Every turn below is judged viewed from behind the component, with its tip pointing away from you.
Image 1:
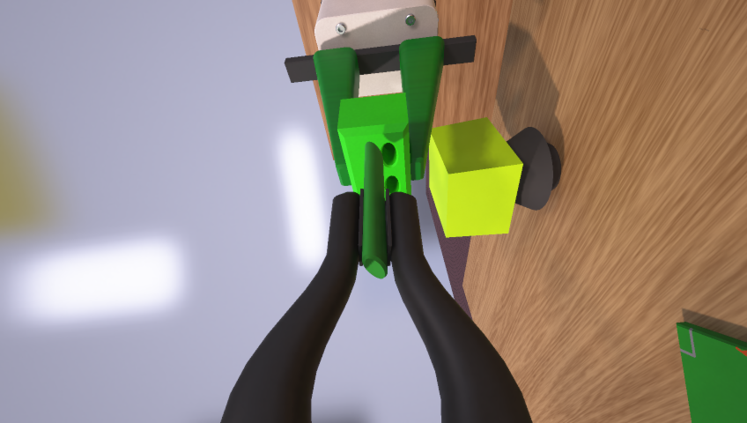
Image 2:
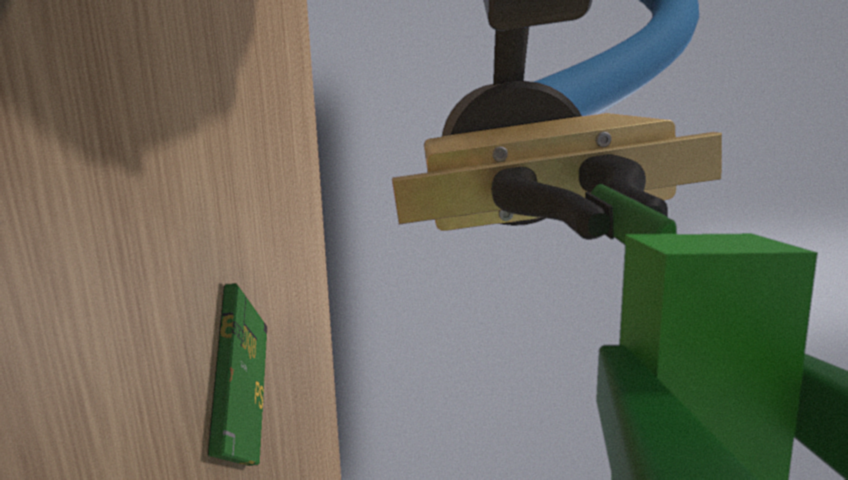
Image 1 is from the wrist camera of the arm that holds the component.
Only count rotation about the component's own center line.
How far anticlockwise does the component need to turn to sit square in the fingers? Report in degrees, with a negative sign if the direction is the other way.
-22

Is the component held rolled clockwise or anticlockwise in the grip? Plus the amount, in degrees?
anticlockwise, 22°
